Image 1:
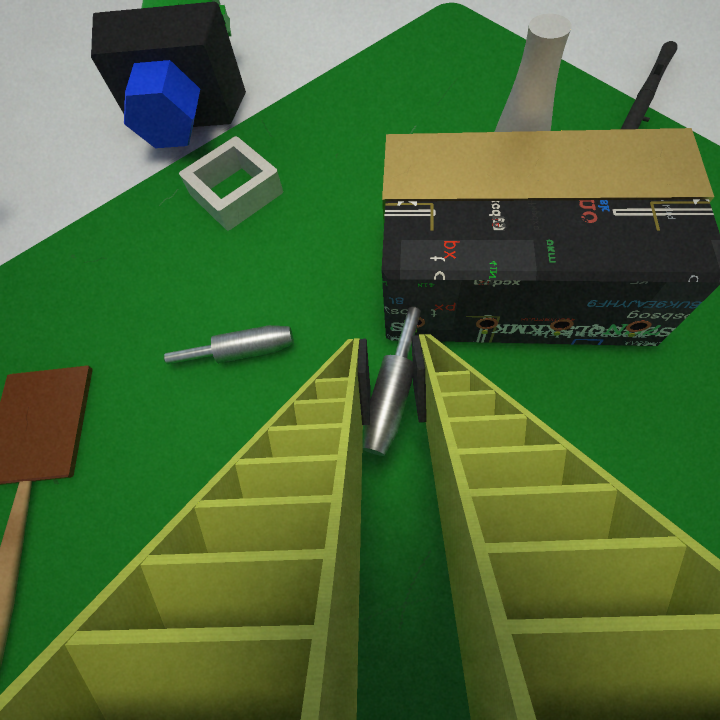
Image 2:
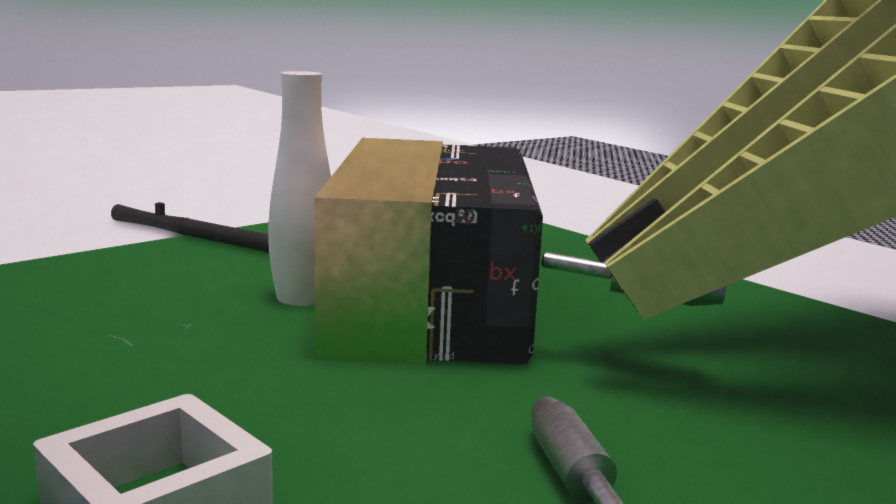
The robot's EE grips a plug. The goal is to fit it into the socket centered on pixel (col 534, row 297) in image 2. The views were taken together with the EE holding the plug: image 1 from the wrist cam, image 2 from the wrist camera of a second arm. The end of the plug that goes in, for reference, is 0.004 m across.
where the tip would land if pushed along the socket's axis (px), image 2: [536, 259]
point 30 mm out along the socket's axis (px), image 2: [650, 302]
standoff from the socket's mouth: 1 mm
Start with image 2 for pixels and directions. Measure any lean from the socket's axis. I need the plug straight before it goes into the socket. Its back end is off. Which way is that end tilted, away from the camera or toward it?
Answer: Toward the camera.
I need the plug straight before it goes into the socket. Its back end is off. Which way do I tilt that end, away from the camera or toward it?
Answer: Away from the camera.
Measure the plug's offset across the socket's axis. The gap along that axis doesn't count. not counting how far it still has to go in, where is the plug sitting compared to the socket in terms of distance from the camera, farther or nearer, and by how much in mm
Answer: nearer, 3 mm
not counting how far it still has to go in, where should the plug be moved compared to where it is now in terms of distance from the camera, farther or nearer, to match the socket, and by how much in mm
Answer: farther, 3 mm
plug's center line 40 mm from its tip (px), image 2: [703, 287]
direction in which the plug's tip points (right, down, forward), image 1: [0.29, -0.90, 0.34]
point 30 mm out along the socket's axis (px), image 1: [412, 410]
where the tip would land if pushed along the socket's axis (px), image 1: [415, 305]
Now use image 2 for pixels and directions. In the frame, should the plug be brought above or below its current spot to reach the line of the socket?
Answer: Below
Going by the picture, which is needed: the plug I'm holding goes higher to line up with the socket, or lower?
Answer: lower
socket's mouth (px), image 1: [414, 322]
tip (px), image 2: [542, 259]
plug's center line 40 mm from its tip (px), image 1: [378, 434]
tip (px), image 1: [415, 308]
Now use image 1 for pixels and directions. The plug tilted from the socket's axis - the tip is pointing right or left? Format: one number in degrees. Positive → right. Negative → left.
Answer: +13
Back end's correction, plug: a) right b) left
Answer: a
